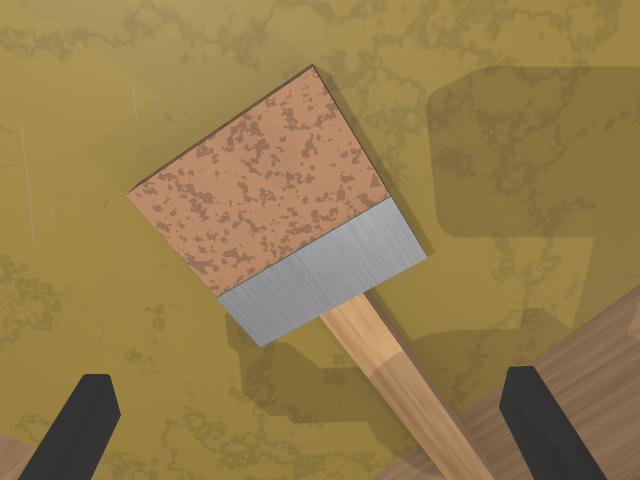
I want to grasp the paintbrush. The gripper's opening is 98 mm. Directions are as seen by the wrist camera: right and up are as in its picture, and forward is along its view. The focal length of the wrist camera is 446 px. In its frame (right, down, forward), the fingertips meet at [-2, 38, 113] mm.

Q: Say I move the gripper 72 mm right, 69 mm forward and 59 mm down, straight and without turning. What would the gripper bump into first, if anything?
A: Nothing

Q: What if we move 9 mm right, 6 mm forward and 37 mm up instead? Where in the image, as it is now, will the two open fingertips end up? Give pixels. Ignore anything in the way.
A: [161, 248] and [528, 243]

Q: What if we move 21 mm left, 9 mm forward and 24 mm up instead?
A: [55, 294] and [414, 289]
